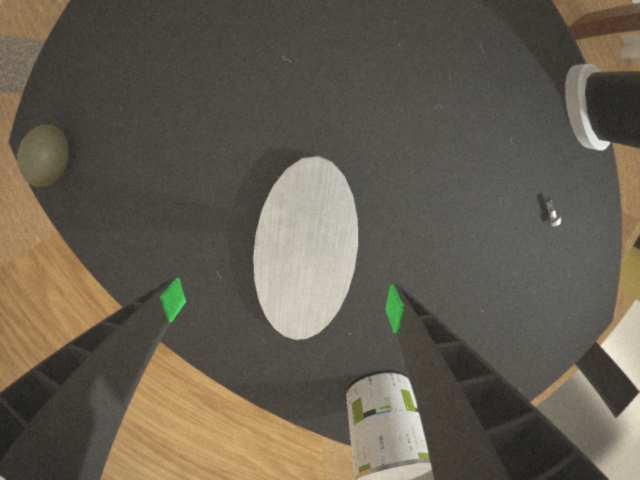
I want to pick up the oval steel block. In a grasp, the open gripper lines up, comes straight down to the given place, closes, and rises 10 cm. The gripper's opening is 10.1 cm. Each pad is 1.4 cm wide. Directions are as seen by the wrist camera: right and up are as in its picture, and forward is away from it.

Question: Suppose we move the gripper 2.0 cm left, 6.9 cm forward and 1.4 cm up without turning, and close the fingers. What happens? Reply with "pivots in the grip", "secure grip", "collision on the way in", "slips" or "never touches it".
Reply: collision on the way in

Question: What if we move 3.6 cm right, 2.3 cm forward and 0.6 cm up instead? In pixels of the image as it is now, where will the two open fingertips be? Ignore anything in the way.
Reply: (259, 273) and (434, 275)

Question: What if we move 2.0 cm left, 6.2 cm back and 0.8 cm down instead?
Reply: (64, 335) and (371, 386)
